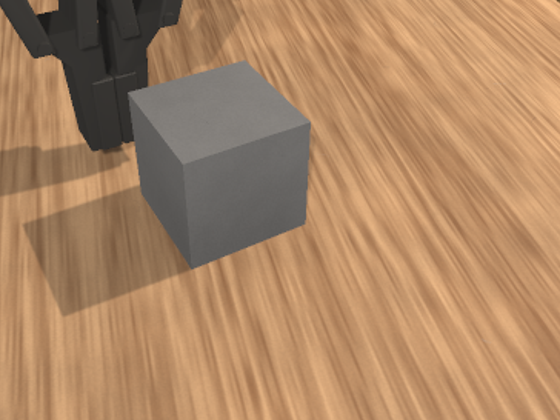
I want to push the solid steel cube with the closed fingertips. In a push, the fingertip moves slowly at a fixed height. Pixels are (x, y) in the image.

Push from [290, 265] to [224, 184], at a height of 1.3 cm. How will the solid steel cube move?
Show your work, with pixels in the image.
In the image, it goes mostly up.
The center of mass is at [219, 160]. Projected to the push's height, it's at [220, 180].
The push's line passes through the center of mass.
Pushing up, through the center of mass, slides it with almost no turn.
Answer: It slides along with almost no turn.
